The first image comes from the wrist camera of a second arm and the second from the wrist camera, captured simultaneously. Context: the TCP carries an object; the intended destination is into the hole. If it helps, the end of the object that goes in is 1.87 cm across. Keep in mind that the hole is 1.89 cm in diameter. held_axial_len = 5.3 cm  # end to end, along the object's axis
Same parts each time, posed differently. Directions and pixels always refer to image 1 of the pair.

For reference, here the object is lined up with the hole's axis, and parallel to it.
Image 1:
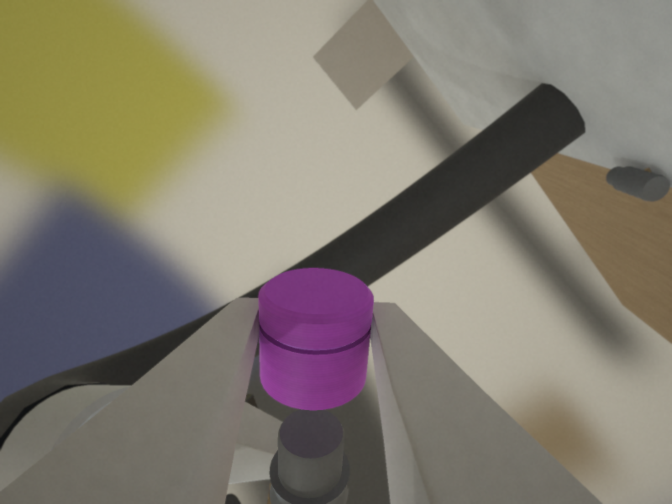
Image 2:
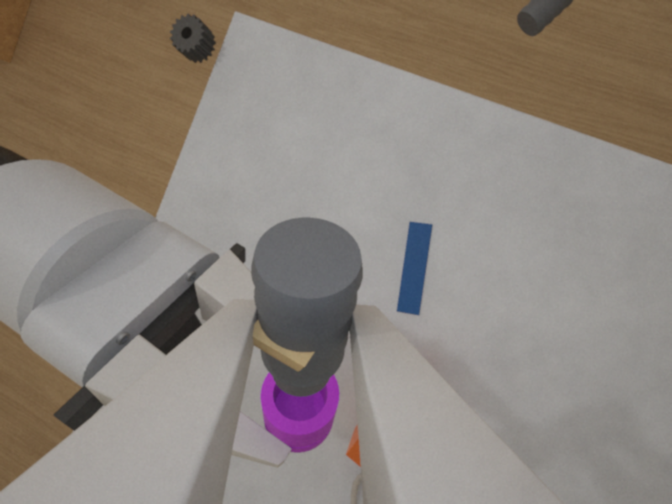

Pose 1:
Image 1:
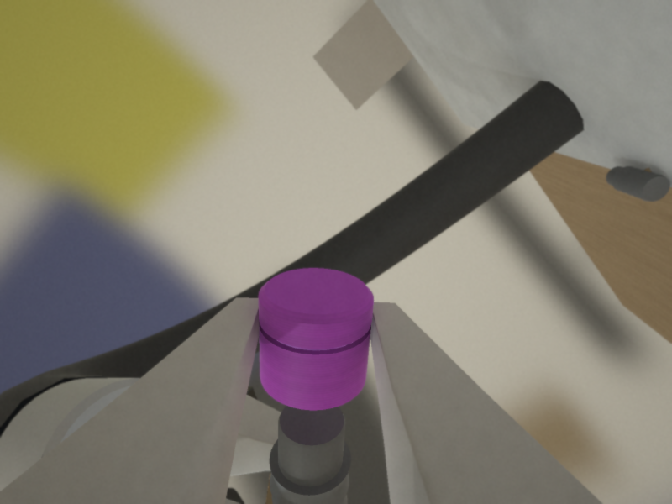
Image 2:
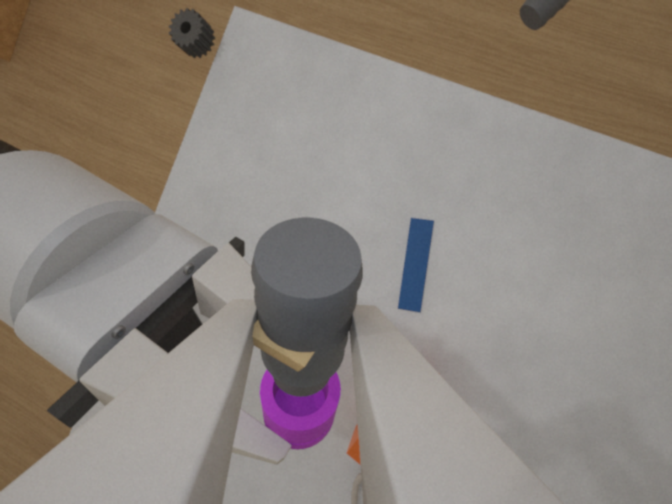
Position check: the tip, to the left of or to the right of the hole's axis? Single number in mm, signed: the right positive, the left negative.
0
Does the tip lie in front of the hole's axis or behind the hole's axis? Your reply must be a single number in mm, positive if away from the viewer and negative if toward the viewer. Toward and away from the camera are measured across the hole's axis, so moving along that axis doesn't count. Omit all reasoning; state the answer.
0

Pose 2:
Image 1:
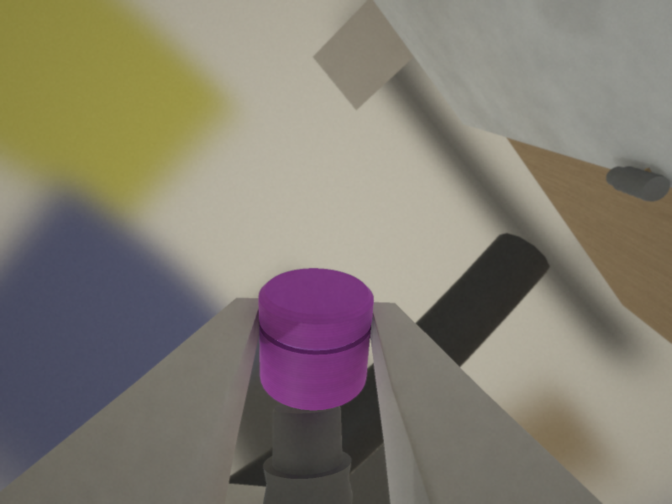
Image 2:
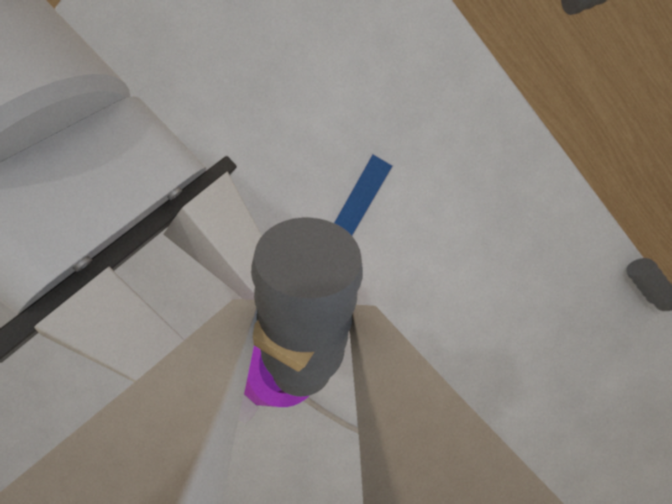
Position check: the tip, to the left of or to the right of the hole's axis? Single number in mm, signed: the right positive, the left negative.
-2
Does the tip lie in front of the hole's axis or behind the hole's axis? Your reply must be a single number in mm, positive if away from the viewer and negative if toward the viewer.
1

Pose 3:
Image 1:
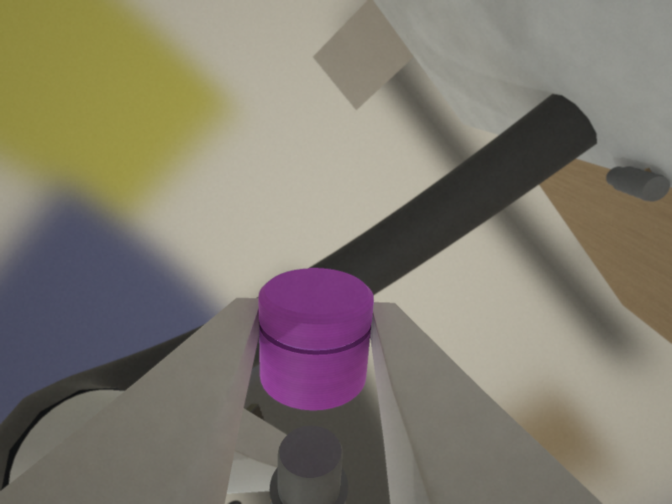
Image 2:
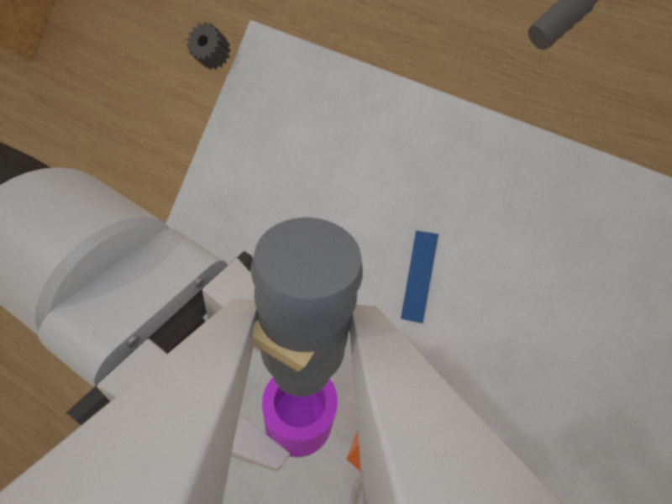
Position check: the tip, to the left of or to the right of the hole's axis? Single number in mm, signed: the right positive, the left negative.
0
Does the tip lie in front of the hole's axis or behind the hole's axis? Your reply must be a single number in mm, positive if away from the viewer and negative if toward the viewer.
0

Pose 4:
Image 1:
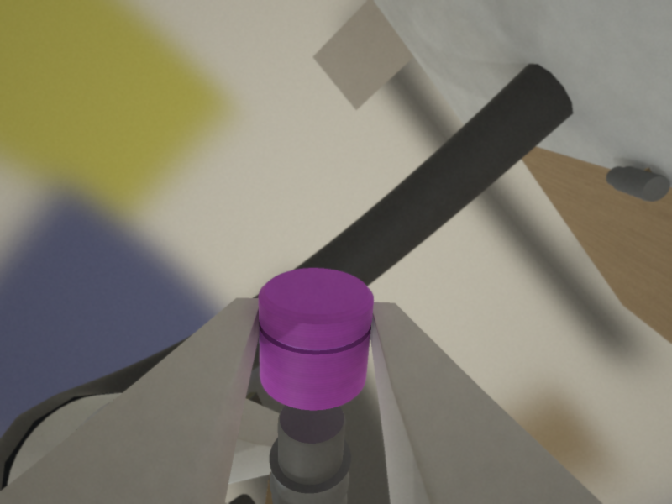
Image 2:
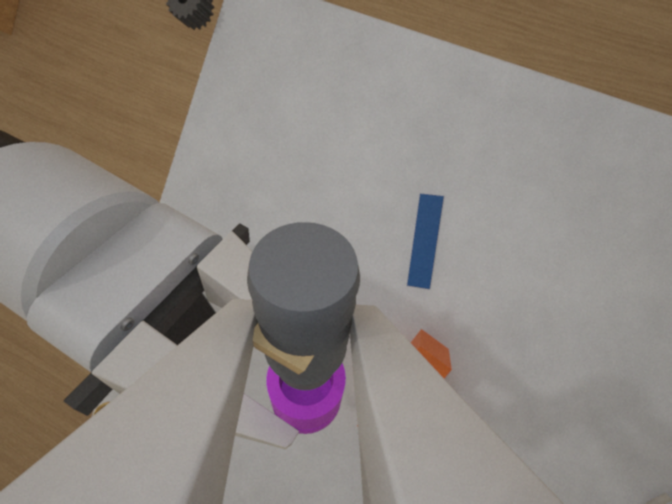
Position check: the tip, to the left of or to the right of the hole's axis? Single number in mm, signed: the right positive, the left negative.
0
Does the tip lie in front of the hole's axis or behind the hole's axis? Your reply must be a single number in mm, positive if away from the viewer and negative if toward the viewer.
0

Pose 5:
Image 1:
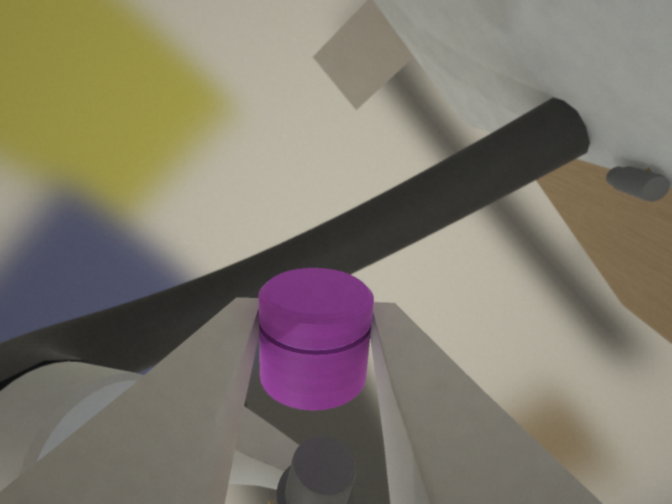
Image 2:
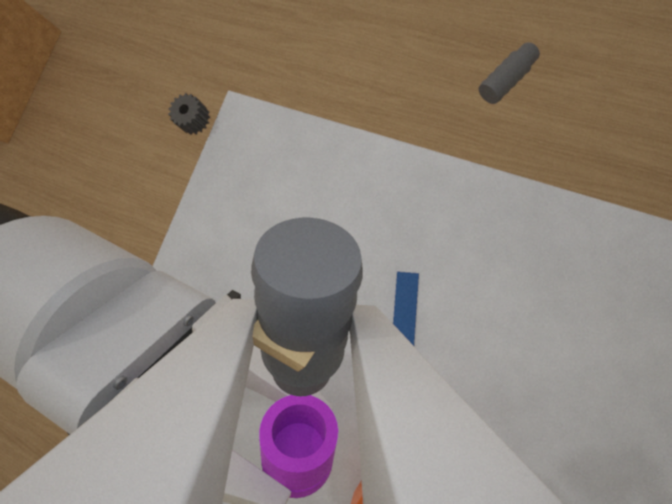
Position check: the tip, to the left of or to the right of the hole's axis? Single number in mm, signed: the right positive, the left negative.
4
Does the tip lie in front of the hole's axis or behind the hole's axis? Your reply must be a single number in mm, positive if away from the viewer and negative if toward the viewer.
-2
